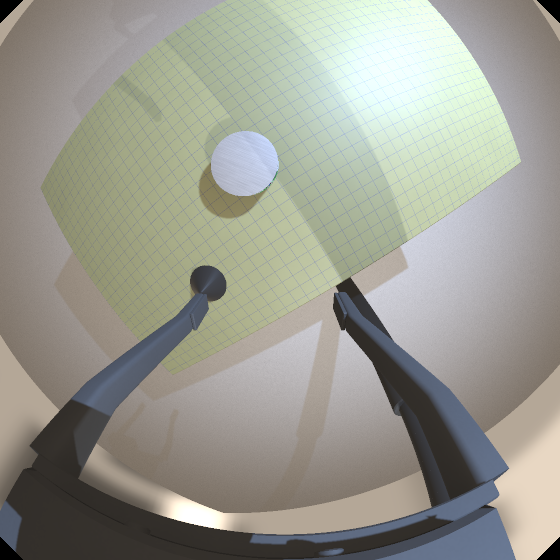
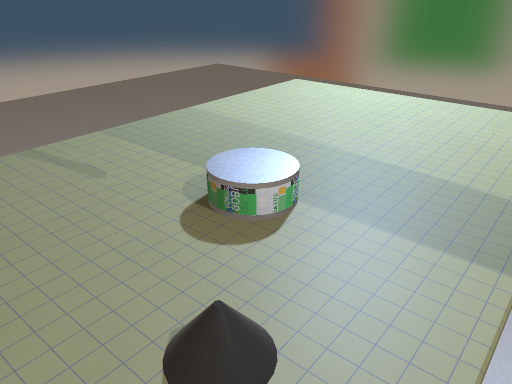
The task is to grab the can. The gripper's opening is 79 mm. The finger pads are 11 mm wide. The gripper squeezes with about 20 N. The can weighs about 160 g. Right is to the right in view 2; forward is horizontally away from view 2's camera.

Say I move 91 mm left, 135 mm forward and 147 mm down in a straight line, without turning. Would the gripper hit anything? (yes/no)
no
